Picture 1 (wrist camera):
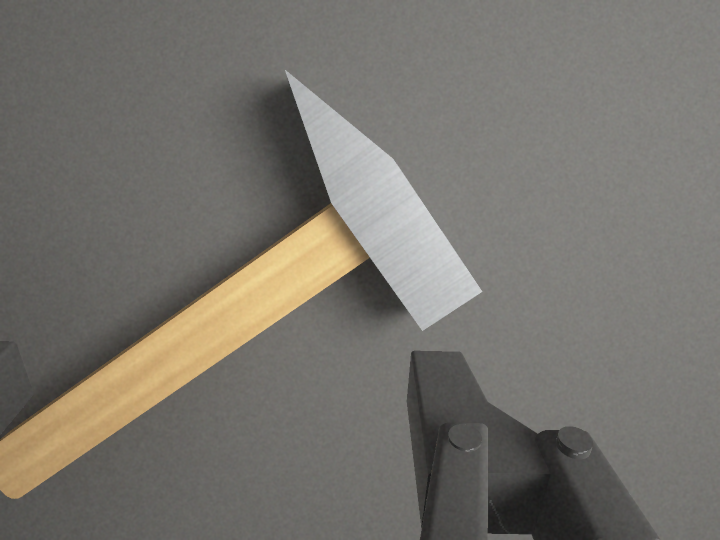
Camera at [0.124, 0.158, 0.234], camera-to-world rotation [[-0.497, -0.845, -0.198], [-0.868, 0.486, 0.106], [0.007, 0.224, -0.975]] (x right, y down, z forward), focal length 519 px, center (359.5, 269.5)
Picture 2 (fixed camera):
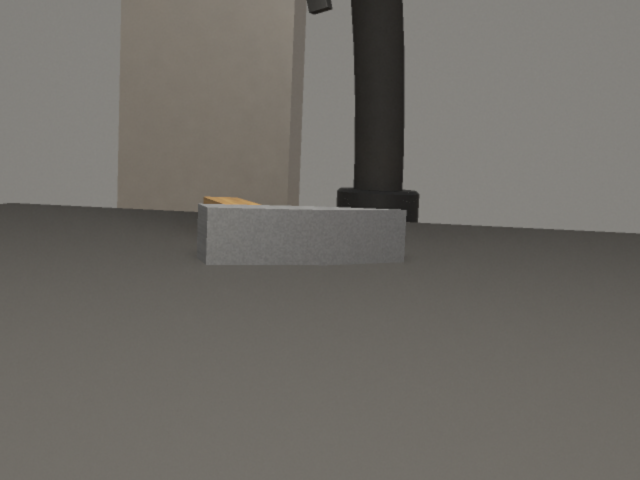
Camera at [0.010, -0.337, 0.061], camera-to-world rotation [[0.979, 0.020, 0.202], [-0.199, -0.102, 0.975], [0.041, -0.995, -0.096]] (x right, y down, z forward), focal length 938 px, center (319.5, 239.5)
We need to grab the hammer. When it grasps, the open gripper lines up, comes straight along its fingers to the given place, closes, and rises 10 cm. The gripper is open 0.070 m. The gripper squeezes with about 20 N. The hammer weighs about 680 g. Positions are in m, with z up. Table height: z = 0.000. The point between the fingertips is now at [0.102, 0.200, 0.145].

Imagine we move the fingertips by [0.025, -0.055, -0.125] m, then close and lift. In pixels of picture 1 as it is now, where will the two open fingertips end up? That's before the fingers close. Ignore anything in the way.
[293, 124] and [469, 129]

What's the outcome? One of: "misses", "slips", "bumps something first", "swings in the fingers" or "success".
swings in the fingers

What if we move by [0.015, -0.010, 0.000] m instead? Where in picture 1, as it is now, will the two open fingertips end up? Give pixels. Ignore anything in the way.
[18, 271] and [419, 281]
